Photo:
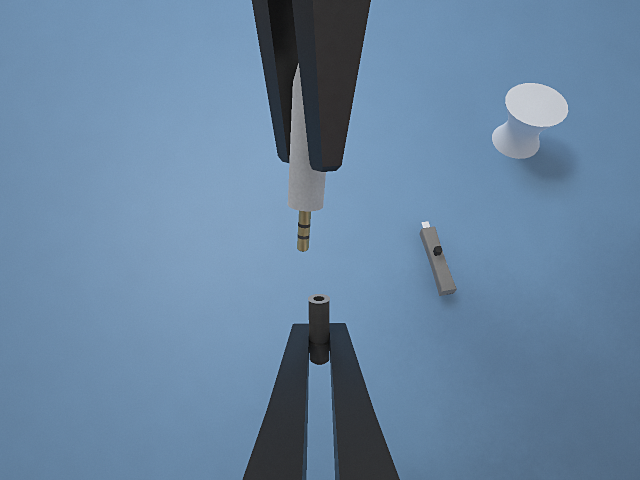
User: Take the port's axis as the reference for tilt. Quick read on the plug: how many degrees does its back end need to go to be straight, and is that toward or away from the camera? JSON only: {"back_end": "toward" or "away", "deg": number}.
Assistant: {"back_end": "away", "deg": 7}
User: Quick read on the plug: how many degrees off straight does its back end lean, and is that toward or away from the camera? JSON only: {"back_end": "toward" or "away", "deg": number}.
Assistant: {"back_end": "toward", "deg": 7}
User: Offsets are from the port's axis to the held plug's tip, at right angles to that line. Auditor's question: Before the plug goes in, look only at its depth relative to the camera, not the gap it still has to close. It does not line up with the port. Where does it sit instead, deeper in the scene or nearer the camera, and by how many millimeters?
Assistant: Nearer the camera, 11 mm
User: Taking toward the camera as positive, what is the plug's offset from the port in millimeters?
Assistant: 11 mm
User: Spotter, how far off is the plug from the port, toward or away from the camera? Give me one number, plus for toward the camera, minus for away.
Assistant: +11 mm
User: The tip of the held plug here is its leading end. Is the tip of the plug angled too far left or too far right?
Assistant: Too far left
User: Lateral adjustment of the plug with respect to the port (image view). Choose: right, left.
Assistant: Right
